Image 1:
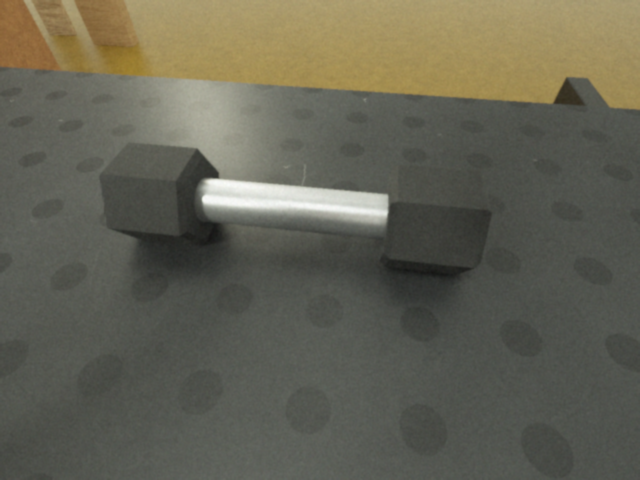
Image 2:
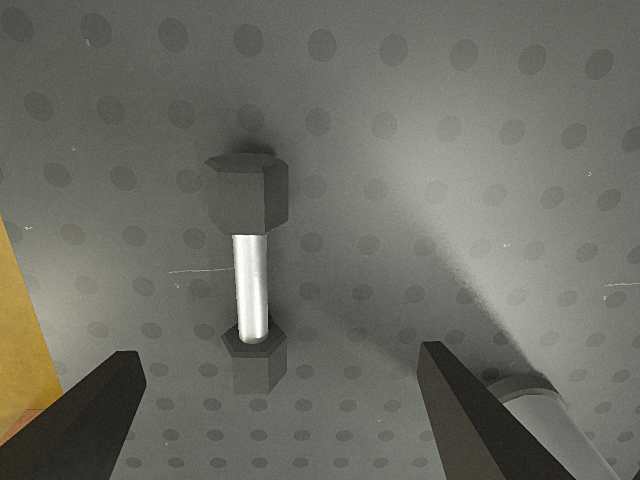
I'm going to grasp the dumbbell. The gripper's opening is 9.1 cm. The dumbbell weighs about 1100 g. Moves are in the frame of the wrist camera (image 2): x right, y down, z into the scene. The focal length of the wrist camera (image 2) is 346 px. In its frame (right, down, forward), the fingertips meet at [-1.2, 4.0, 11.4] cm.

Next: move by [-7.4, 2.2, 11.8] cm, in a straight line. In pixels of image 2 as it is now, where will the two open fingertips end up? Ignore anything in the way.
[122, 335] and [259, 331]

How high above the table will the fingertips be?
6.8 cm

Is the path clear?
Yes.
